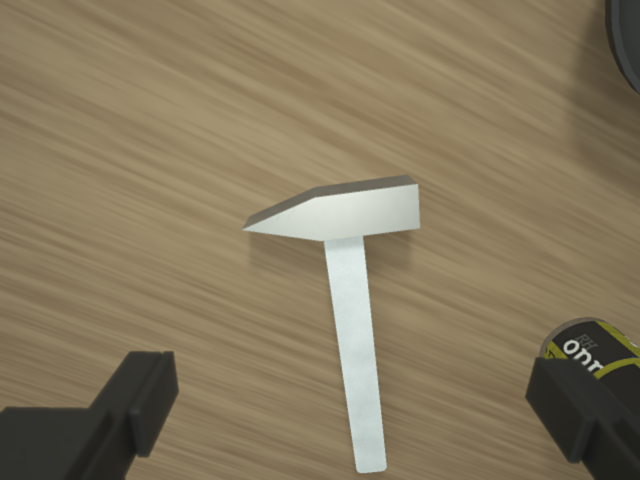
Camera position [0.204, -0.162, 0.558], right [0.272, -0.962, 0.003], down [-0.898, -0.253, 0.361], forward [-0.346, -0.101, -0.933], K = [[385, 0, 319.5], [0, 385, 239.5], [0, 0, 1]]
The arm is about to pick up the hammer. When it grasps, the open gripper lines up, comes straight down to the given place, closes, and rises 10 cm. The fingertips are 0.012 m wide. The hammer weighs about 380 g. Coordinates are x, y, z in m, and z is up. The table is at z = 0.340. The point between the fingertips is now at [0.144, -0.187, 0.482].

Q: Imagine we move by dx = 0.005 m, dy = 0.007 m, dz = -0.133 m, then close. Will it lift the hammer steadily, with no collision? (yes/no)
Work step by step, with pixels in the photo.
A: Open fingertips: [247, 199] and [400, 202]
Their height above the table: 0.009 m
Way in: a finger hits the hammer at [408, 200].
Answer: no

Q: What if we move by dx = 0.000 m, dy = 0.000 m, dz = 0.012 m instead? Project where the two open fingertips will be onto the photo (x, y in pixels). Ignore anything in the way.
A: [158, 408] and [557, 414]

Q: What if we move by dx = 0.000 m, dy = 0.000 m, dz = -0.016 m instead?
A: [196, 332] and [500, 338]

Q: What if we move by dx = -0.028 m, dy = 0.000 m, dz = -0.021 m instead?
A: [187, 394] and [456, 398]

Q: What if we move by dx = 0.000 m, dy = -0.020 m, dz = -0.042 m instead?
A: [275, 302] and [519, 307]

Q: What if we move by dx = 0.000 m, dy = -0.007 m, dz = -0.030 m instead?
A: [232, 312] and [502, 316]

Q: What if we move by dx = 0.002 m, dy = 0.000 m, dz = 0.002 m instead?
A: [175, 370] and [535, 376]

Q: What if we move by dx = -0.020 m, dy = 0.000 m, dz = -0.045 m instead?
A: [211, 329] and [442, 333]
